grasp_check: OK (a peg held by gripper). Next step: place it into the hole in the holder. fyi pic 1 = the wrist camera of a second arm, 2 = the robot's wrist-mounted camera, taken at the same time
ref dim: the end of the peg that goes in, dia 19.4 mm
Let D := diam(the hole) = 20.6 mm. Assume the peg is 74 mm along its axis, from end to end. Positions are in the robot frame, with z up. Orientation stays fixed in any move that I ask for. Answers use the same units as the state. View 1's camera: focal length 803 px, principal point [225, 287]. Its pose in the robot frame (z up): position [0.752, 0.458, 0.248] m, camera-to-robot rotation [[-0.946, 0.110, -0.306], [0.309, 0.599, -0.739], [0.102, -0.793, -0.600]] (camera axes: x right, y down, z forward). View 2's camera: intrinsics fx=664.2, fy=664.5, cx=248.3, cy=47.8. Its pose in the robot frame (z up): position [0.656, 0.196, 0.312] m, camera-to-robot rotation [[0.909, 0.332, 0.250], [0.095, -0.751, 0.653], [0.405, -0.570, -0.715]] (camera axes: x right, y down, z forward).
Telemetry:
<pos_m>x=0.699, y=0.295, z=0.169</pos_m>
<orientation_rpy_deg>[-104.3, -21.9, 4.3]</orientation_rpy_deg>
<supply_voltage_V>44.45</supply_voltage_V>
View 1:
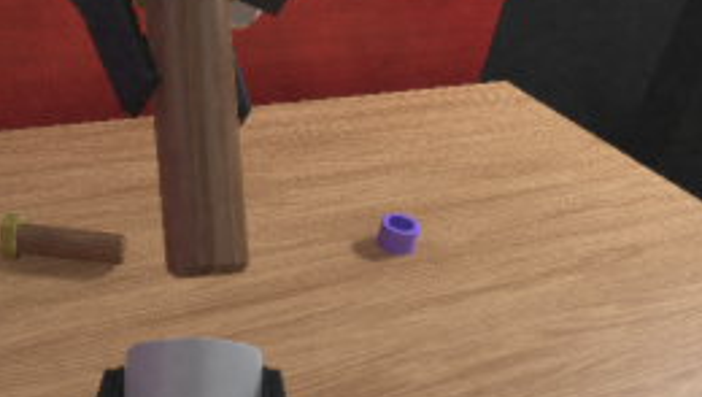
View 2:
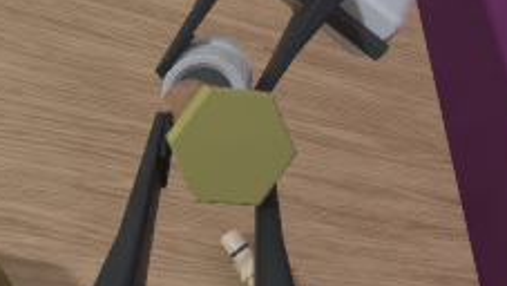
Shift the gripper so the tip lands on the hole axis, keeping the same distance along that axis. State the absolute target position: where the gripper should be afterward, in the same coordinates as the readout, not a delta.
x=0.702, y=0.295, z=0.170
